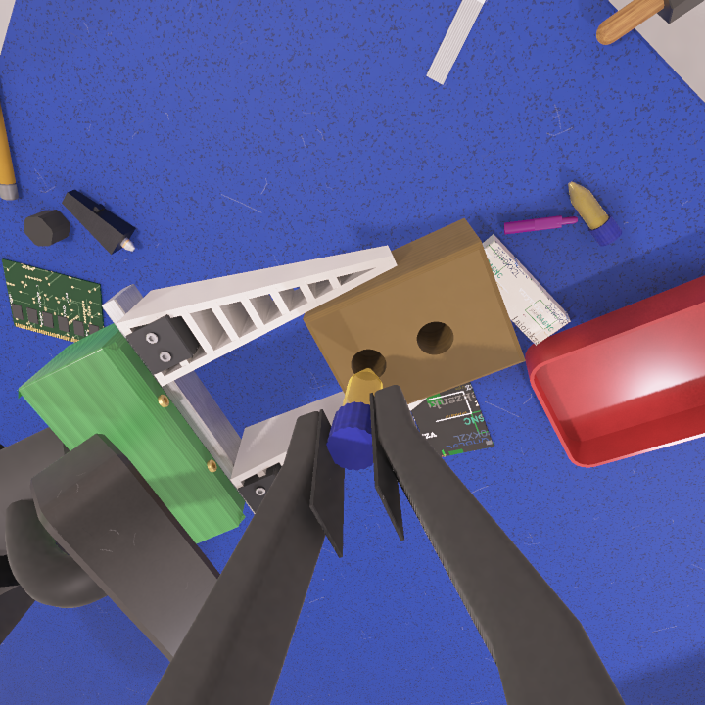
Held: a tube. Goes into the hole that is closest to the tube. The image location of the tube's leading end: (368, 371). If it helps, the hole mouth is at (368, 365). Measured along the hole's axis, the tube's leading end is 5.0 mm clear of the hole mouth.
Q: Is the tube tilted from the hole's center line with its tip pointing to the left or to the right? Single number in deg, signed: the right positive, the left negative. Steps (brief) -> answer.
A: Tip at (368, 371)
30 mm back along its center line: (358, 419)
If it were straight, that would be at (366, 420)
The difference has a component of 8.1 px to the left
At about 3.35 px/mm, that's 8.1 / 3.35 = 2.4 mm
Its back end leans asin(2.4 / 30) = 5° that way, so its tip points to the right
Answer: 5
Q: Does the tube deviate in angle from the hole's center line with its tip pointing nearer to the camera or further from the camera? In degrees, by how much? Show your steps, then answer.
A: Tip at (368, 371)
30 mm back along its center line: (358, 419)
If it were straight, that would be at (366, 420)
The difference has a component of 0.3 px nearer to the camera
At about 2.79 px/mm, that's 0.3 / 2.79 = 0.1 mm
Its back end leans asin(0.1 / 30) = 0° that way
Answer: 0°
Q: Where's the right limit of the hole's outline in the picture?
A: (386, 365)
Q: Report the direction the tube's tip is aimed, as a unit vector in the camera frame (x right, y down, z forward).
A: [0.13, -0.44, 0.89]
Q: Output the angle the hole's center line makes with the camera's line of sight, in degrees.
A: 28
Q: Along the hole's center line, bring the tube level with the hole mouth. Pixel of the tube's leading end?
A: (368, 365)
